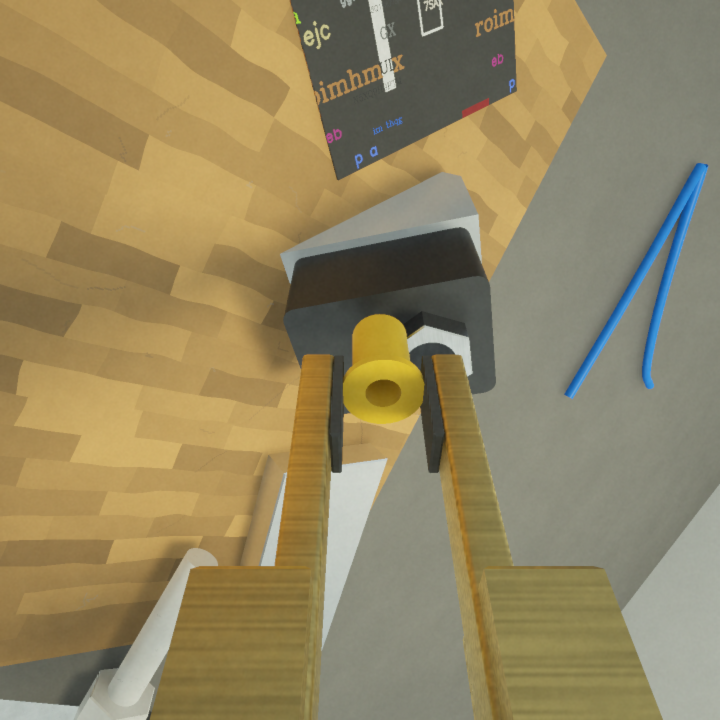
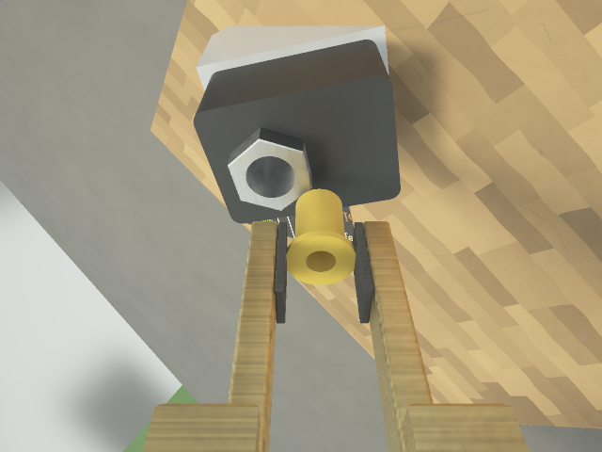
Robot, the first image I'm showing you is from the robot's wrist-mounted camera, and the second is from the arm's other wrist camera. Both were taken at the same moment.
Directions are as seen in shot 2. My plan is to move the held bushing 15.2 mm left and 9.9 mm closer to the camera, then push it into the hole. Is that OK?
No. Swing the held bushing's tail end 2.0 degrees closer to the camera, pivoting on its tip. Then make that move, and push it straight in.
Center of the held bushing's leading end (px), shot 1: (379, 337)
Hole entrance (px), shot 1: (430, 363)
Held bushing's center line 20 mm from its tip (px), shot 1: (382, 384)
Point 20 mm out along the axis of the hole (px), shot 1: (439, 412)
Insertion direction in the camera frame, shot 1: [0.00, -0.63, 0.78]
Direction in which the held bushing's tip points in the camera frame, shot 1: [-0.01, -0.60, 0.80]
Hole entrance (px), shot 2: (270, 177)
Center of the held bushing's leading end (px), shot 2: (319, 207)
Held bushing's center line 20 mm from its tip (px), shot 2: (320, 252)
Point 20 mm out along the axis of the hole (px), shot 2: (266, 219)
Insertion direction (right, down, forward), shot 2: [0.00, -0.64, 0.77]
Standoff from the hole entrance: 1.3 mm
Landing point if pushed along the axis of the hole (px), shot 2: (318, 204)
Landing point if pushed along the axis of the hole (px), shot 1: (379, 334)
